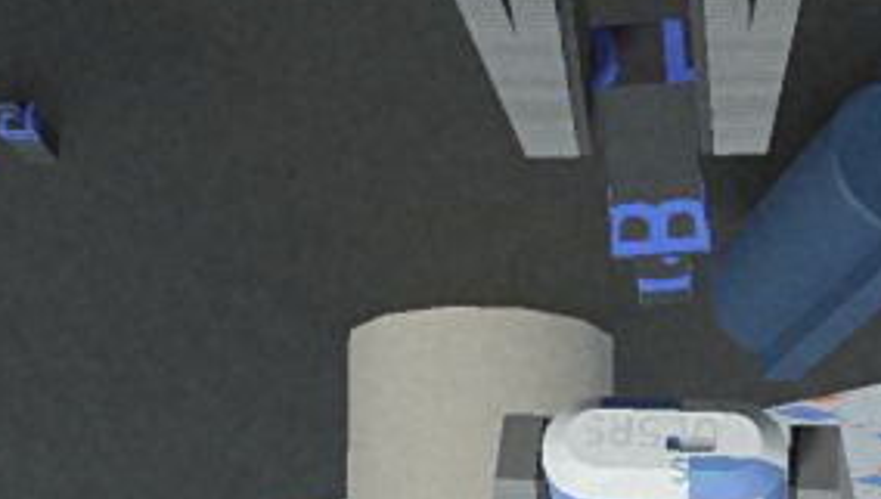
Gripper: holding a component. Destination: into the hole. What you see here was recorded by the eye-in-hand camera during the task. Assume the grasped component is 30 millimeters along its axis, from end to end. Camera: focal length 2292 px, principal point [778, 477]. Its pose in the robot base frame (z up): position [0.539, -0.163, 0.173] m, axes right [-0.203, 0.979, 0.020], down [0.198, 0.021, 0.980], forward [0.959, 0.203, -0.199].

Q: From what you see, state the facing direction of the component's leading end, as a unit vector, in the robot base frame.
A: [0.92, 0.20, 0.35]
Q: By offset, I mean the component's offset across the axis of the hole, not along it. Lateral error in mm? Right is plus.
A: -1 mm
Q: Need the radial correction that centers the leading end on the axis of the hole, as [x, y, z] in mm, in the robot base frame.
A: [-1.1, 1.1, 4.1]
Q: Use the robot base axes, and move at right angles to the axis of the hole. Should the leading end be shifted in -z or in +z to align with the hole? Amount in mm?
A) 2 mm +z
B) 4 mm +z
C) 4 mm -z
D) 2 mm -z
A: B
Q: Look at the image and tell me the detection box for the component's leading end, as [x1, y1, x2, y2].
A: [639, 289, 692, 306]
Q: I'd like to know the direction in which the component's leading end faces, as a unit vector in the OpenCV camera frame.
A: [0.01, 0.52, 0.85]
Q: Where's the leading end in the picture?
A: [665, 297]
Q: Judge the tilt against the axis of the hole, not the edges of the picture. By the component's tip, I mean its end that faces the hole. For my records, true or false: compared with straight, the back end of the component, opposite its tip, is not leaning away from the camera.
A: False
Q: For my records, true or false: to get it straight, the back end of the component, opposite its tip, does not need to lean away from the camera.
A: True
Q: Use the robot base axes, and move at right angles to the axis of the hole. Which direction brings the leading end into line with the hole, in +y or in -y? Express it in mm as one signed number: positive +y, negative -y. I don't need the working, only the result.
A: 1
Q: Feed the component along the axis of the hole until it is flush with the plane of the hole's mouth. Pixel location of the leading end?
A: [676, 401]
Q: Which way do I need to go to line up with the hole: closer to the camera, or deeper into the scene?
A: Closer to the camera.
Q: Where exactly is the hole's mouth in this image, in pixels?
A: [690, 444]
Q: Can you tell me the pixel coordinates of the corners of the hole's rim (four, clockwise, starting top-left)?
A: [666, 435], [716, 437], [715, 453], [665, 451]
